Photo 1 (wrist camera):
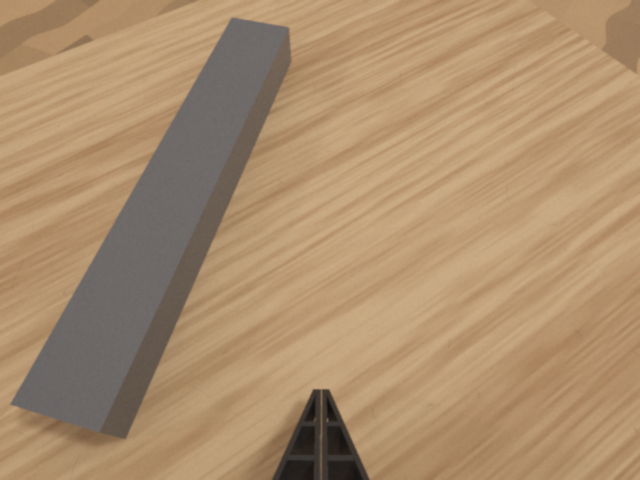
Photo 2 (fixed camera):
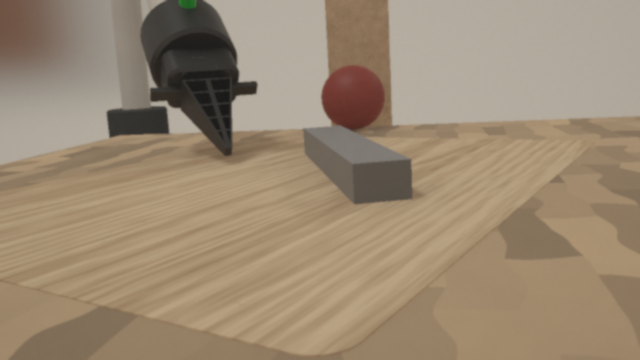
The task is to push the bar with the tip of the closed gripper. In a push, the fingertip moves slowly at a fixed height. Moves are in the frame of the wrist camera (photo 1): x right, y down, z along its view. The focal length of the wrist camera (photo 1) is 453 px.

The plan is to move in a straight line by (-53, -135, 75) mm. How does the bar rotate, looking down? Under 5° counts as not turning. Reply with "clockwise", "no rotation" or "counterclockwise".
counterclockwise

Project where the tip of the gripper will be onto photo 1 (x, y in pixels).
(211, 69)

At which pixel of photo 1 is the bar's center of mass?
(189, 186)

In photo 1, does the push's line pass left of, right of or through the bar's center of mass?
Right of it
